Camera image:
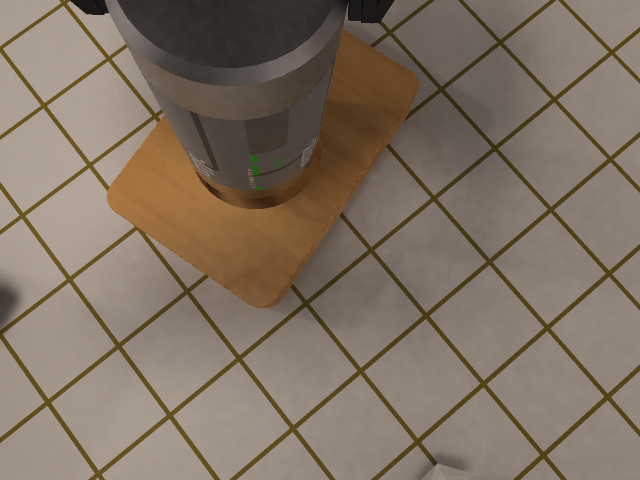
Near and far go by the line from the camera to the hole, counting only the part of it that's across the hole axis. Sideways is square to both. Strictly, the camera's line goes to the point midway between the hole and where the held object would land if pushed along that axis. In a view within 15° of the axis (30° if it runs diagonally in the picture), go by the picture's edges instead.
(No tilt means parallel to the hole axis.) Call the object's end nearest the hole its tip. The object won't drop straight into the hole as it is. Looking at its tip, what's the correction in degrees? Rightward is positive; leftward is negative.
+5°

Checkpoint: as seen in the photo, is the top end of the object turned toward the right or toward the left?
right

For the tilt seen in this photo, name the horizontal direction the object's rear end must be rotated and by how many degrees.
Left, 5°

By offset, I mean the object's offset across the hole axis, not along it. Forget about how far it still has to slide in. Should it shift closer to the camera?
No
